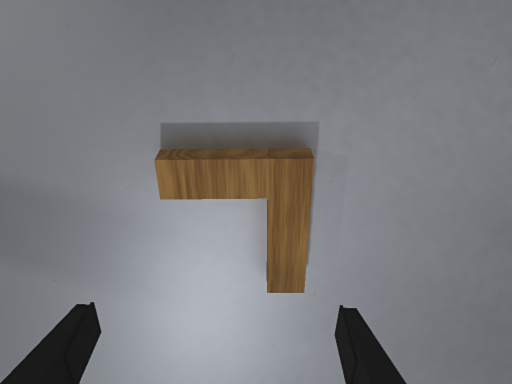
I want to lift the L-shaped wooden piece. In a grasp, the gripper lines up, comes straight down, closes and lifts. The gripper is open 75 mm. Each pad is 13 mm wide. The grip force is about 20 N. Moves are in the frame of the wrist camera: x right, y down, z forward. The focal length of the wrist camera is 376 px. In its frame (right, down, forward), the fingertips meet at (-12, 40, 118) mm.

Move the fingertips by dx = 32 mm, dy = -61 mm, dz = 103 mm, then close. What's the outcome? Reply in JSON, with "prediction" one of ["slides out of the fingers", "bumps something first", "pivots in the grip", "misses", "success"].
{"prediction": "bumps something first"}

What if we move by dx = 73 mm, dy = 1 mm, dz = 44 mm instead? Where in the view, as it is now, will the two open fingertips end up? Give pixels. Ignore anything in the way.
(310, 284) and (482, 287)

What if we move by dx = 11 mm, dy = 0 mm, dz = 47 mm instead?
(169, 281) and (339, 283)
